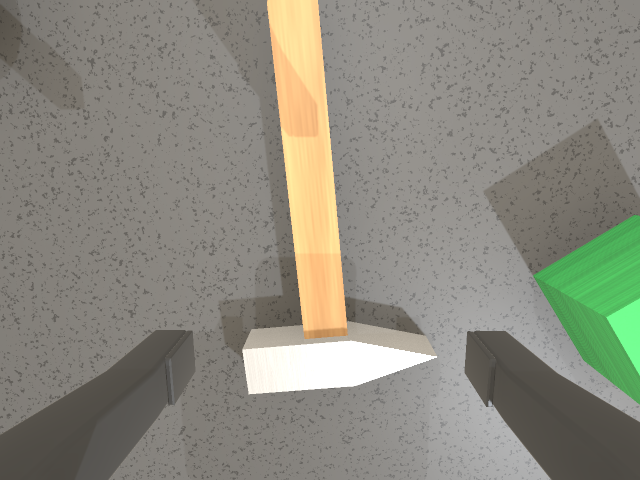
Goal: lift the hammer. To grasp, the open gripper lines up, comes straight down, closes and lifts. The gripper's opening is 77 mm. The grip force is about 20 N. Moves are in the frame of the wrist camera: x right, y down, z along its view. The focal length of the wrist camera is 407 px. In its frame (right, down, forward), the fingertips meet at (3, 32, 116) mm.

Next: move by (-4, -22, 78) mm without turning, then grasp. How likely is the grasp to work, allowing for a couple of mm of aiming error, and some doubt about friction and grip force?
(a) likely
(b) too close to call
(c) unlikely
c

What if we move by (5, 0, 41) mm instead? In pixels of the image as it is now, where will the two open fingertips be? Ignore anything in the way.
(240, 321) and (440, 322)

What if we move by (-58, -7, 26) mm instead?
(51, 309) and (270, 309)

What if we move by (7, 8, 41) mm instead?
(245, 341) and (444, 341)

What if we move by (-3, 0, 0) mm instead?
(185, 350) and (456, 351)

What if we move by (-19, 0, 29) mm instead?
(167, 328) and (383, 329)

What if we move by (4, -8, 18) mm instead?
(224, 310) and (459, 311)

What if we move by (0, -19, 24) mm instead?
(216, 277) and (440, 277)

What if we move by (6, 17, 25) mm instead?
(233, 379) and (456, 380)
